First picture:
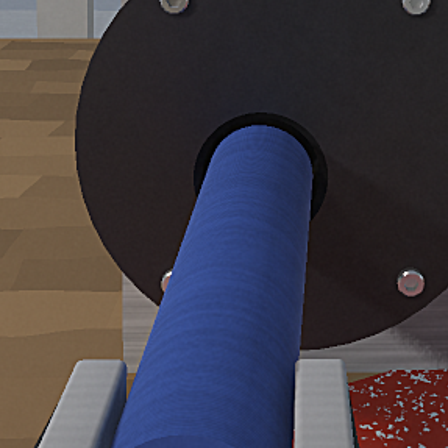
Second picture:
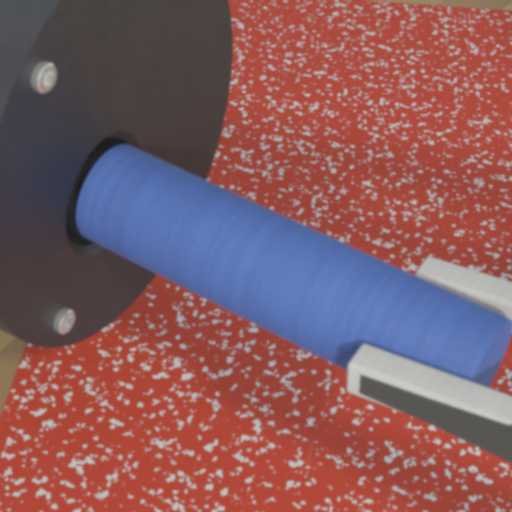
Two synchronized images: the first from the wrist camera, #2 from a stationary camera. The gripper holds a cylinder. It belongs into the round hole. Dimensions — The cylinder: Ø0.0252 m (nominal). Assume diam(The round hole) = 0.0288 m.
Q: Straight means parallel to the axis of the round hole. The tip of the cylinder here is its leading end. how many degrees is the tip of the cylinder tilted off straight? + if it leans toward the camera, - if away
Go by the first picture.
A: +3°
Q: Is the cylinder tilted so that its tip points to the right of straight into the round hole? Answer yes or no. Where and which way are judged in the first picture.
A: yes
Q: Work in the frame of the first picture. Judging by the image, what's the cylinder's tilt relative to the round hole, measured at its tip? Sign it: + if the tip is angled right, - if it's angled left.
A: 3°
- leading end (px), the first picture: (260, 175)
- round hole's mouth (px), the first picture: (260, 178)
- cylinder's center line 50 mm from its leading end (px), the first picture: (235, 296)
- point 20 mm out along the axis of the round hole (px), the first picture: (257, 215)
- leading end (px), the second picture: (108, 192)
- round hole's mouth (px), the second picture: (105, 194)
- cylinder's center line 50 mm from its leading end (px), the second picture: (282, 276)
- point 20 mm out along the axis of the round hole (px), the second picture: (174, 221)
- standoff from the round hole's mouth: 1 mm
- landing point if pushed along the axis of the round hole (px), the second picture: (105, 190)
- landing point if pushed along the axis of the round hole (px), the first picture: (260, 173)
